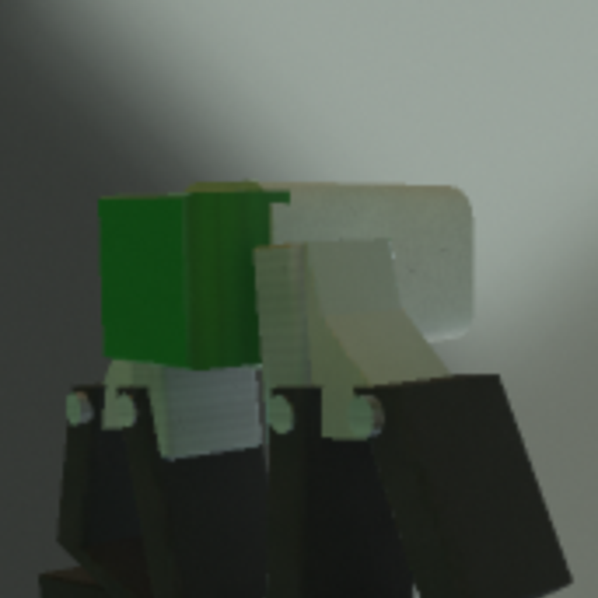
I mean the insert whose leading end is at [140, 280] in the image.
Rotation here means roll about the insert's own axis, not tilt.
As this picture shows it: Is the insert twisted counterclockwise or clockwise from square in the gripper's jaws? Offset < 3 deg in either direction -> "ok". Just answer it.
clockwise

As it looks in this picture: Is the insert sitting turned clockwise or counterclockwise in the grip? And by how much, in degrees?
clockwise, 5 deg

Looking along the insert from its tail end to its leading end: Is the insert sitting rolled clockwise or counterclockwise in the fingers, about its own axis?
counterclockwise
